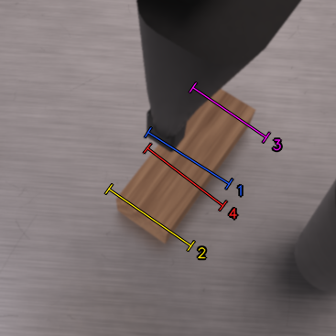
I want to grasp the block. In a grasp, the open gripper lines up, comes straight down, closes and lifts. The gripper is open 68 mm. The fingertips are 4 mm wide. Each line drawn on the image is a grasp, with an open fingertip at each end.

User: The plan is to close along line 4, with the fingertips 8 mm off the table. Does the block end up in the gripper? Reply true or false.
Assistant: true
